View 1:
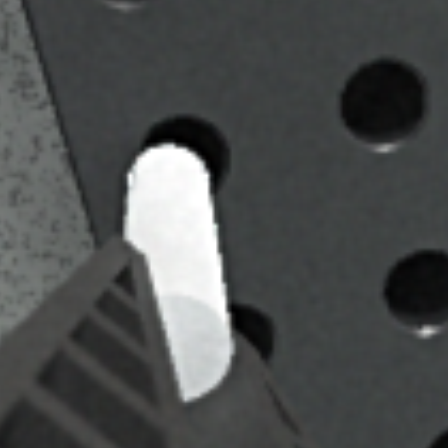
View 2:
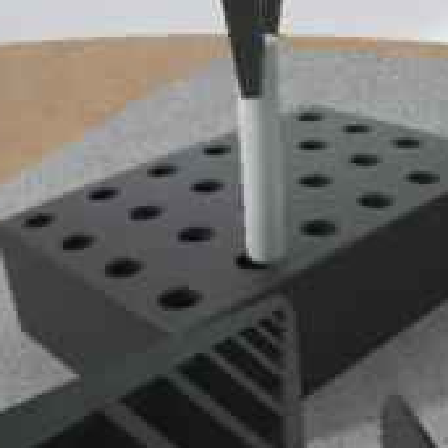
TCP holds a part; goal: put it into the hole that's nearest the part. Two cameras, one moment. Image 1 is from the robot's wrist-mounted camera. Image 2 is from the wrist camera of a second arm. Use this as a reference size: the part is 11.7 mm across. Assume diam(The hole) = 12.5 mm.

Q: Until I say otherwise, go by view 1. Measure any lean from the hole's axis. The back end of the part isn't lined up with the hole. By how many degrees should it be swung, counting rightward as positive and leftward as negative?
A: +4°
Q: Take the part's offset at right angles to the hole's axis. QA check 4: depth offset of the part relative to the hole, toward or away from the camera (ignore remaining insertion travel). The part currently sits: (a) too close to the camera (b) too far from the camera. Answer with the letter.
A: b
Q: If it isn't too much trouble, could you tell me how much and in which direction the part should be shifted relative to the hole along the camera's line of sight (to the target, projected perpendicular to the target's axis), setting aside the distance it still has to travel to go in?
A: 1.9 mm toward the camera
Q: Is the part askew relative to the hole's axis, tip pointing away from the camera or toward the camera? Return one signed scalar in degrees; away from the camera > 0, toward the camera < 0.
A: 2
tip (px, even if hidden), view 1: (167, 183)
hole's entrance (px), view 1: (182, 161)
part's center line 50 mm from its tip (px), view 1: (171, 290)
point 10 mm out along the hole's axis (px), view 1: (189, 178)
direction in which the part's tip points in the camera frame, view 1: [-0.01, -0.30, 0.95]
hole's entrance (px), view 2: (255, 259)
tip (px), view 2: (266, 253)
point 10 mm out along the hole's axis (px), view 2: (253, 231)
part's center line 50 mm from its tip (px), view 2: (259, 104)
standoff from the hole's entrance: 2.1 mm
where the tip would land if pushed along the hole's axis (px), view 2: (266, 259)
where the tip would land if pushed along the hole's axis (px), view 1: (166, 179)
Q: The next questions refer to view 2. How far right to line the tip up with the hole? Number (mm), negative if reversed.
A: -3.5
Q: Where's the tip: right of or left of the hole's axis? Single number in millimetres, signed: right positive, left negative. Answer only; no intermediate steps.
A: 3.5
